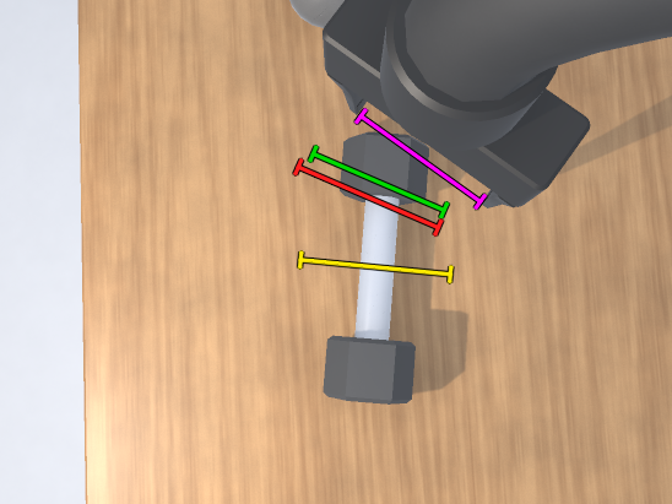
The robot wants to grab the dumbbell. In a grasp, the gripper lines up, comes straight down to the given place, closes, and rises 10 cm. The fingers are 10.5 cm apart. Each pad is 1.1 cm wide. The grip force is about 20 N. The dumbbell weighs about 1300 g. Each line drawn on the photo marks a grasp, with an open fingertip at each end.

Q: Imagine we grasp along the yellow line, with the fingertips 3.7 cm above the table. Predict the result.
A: It slips out of the fingers as they lift.
